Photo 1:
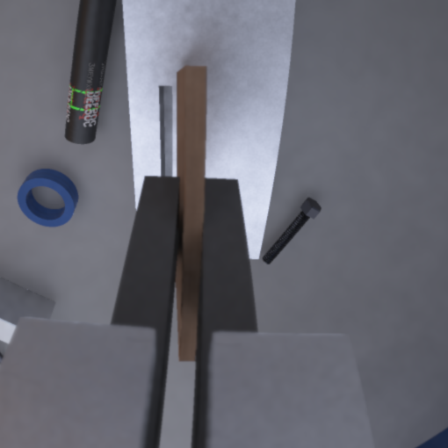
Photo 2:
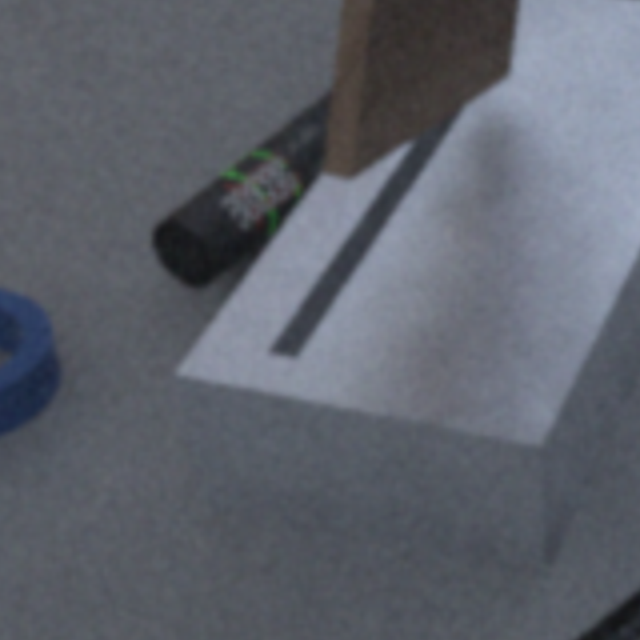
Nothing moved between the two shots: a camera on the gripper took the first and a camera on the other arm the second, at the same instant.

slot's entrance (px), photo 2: (374, 220)
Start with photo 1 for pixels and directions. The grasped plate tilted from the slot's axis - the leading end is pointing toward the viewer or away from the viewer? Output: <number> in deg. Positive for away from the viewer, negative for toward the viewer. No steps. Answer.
18
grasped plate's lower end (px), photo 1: (182, 175)
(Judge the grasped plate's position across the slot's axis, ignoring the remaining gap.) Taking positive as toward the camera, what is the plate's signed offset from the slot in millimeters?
+7 mm
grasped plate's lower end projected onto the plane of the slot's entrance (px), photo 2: (430, 199)
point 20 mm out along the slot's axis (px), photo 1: (162, 207)
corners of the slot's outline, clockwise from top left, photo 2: (439, 103), (465, 107), (296, 358), (266, 352)
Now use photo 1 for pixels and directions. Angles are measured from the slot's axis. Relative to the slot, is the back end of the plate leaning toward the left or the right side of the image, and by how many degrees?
Toward the right side, 3 degrees
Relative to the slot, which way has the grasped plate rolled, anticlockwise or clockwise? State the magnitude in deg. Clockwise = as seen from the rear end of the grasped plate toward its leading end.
0°
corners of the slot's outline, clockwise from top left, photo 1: (158, 85), (172, 85), (172, 241), (161, 241)
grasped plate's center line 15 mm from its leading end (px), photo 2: (439, 13)
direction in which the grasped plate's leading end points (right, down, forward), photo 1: [0.06, -0.38, 0.92]
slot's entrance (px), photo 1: (166, 172)
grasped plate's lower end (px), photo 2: (425, 122)
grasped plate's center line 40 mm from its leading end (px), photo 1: (190, 220)
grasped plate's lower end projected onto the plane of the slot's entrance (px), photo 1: (183, 155)
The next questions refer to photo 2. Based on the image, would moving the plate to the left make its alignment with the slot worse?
No
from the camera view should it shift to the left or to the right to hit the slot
to the left
